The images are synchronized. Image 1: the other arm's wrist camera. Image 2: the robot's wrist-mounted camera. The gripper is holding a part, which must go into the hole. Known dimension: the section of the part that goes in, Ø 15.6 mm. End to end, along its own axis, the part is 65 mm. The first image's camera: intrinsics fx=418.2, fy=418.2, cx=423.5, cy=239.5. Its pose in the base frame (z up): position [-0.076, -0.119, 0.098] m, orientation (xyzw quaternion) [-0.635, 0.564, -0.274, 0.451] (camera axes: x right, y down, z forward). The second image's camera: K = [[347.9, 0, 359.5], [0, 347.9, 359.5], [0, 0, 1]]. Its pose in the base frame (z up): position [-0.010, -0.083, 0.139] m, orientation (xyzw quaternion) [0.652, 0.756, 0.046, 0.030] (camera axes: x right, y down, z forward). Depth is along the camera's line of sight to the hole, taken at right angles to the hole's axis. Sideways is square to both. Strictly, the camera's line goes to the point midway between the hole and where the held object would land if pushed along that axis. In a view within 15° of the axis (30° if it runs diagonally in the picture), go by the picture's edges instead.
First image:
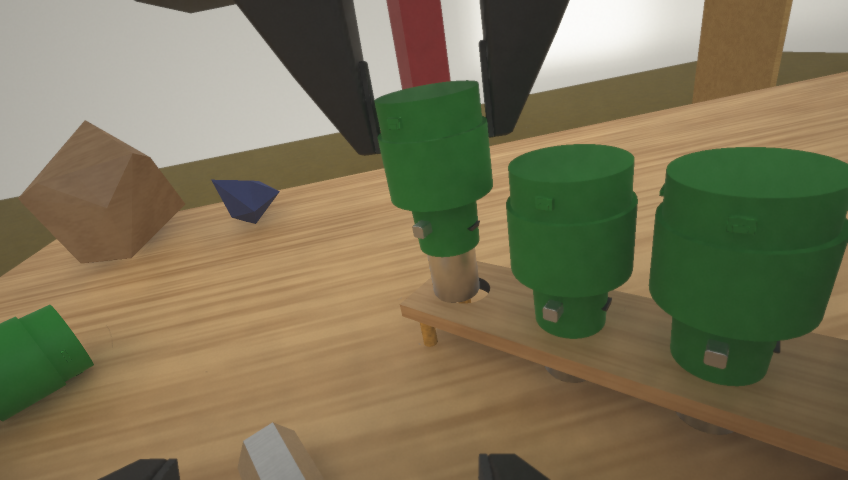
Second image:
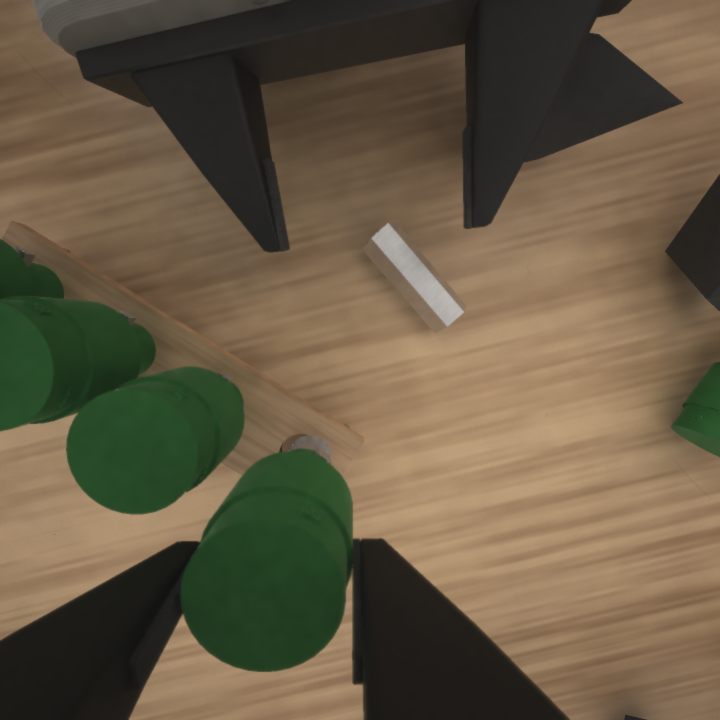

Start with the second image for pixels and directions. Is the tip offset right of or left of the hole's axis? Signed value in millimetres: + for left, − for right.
-3.0
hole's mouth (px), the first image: [466, 289]
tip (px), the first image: [457, 289]
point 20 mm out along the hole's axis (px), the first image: [459, 236]
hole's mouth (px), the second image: [301, 455]
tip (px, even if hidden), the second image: [310, 455]
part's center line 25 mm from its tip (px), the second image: [299, 489]
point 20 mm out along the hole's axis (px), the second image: [291, 481]
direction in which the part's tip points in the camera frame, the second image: [-0.02, -0.10, 0.99]
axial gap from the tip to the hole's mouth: 0.2 mm
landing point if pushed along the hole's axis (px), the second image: [310, 455]
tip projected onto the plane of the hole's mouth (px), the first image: [457, 290]
